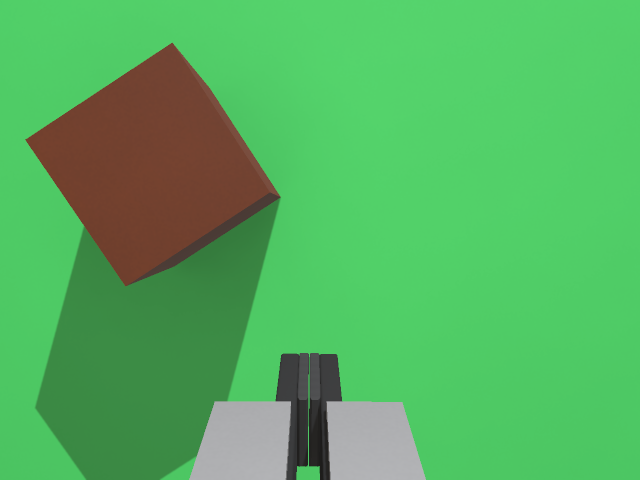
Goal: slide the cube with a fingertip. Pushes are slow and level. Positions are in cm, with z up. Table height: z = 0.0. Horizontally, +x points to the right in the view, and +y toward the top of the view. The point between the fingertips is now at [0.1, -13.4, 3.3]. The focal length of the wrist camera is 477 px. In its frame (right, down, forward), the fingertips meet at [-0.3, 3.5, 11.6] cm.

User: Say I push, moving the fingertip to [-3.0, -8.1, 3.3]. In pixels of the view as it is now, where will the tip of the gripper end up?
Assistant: [176, 163]

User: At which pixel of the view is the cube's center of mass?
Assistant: [173, 173]

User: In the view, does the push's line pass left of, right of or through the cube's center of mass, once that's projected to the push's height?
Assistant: Right of it

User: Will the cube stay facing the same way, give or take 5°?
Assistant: No.

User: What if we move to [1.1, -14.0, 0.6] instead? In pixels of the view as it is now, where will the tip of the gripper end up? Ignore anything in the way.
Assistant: [341, 371]

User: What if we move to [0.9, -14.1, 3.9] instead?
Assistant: [343, 420]

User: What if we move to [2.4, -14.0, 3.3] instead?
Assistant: [403, 405]

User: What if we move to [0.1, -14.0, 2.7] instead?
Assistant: [309, 398]

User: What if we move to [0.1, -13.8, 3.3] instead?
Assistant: [309, 398]

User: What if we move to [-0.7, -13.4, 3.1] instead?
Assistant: [276, 381]

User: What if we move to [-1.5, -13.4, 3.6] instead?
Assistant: [240, 388]
